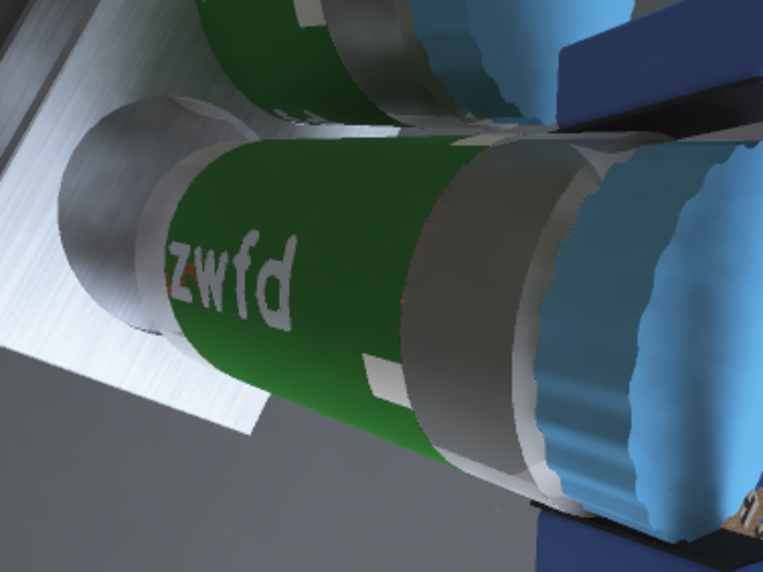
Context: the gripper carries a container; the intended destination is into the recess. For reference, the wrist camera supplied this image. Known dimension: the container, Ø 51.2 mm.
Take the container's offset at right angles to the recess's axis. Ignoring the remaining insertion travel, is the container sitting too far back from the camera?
Yes.
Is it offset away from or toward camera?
Away
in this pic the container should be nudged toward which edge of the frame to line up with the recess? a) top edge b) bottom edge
a
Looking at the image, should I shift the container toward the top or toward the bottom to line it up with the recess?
Shift it toward the top of the image.
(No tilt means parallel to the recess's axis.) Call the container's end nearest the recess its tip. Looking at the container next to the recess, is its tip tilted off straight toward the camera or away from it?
Its tip is tilted off away from the camera.
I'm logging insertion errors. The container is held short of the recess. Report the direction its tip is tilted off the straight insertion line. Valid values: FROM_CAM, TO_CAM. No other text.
FROM_CAM
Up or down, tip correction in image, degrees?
Up 2°
